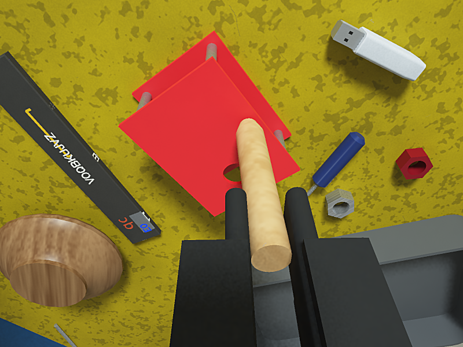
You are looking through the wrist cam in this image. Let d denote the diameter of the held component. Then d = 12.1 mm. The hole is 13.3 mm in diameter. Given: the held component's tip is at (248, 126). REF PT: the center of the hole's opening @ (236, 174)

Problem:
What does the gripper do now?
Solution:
Swing the held component's back end 3 degrees to the left, pivoting on its tip. Shift the held component 6.9 mm to the left and 27.7 mm away from the viewer. Then guide it straight in.
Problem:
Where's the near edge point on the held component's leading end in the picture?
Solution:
(247, 118)
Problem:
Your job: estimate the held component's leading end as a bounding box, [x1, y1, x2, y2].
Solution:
[239, 118, 257, 134]
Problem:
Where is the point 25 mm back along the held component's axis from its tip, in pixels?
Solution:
(254, 159)
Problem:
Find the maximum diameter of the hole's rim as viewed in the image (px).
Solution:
27
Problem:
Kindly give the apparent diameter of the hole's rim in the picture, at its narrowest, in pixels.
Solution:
21
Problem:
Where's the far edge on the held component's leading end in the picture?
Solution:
(248, 134)
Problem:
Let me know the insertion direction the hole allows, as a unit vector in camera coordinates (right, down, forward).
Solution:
[-0.01, -0.62, 0.78]
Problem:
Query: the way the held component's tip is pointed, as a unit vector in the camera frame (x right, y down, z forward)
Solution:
[-0.06, -0.62, 0.78]
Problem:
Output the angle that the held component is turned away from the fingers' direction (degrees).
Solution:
3
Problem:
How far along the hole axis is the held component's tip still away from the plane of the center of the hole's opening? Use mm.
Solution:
1.3 mm
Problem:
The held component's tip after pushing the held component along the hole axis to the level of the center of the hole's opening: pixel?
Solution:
(248, 124)
